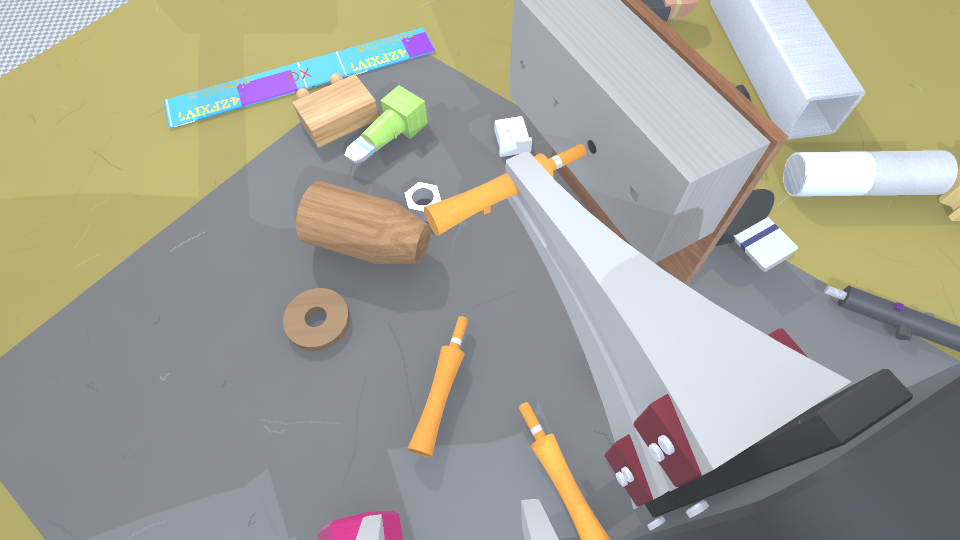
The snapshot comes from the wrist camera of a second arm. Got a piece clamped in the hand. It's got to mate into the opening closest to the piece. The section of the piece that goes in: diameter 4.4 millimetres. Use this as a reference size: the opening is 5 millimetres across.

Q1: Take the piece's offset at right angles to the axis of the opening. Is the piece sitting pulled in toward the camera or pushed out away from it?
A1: Pushed out away from the camera, 3.4 mm.
